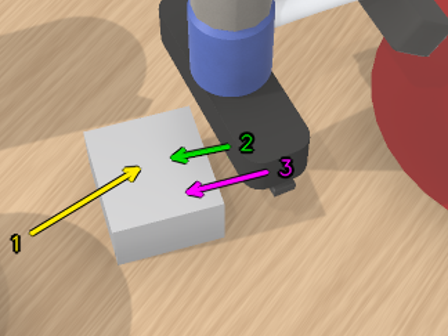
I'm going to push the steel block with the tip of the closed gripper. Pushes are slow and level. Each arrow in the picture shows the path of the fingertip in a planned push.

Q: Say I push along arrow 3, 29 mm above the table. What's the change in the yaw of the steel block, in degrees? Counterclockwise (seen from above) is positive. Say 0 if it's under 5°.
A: -9
